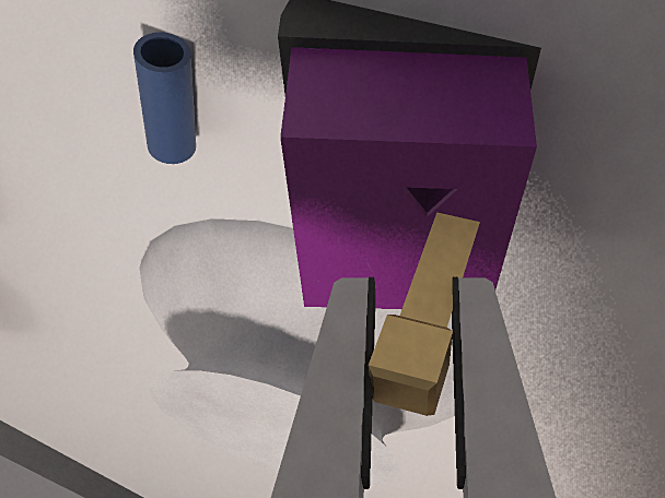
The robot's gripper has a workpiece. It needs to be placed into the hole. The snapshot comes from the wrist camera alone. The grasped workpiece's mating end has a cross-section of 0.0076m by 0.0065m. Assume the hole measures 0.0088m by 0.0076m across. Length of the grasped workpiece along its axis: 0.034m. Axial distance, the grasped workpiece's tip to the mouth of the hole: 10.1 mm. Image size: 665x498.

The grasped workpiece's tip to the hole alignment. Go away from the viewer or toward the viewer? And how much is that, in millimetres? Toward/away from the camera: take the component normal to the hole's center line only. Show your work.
Leading end at [457, 225], hole at [428, 198]
Gap along the axis ≈ 10.1 mm
Pushed straight in, it lands at [455, 180]
Its miss has a component of 17.3 px toward the viewer
Scale that way ≈ 3.46 px/mm
Offset = 17.3 / 3.46 = 5.0 mm
So: 5.0 mm away
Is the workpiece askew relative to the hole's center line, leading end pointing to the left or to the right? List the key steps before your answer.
Leading end at [457, 225]
30 mm back along its center line: [408, 372]
If it were straight, that would be at [463, 385]
The difference has a component of 54.5 px to the left
At about 6.64 px/mm, that's 54.5 / 6.64 = 8.2 mm
Its rear end leans asin(8.2 / 30) = 16° that way, so its leading end points to the right
So: Right
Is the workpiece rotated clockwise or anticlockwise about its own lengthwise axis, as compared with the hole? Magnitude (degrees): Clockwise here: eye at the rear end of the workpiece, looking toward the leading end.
3 deg anticlockwise
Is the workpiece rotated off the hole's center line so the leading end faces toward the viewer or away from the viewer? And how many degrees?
5 deg away
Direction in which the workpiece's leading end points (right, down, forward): [0.28, -0.78, 0.56]
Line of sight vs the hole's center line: 52 deg
